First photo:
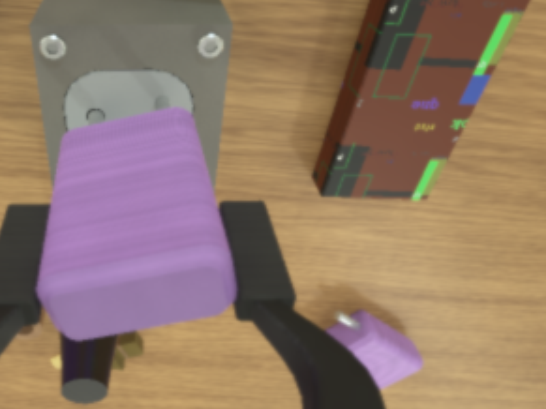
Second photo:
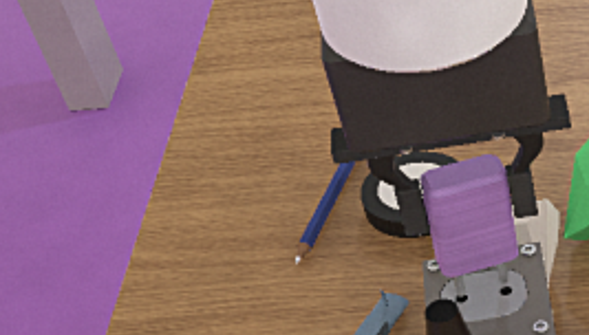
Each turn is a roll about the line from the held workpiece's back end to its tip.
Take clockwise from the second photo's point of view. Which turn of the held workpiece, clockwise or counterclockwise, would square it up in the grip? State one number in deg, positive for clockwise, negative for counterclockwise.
+13
